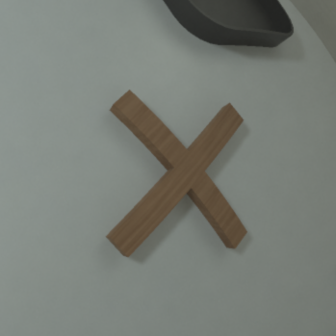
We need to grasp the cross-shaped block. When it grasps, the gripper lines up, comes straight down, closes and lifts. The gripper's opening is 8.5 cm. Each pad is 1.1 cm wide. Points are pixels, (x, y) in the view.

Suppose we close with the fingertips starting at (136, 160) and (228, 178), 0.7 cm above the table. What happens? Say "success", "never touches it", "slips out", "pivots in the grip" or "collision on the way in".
success
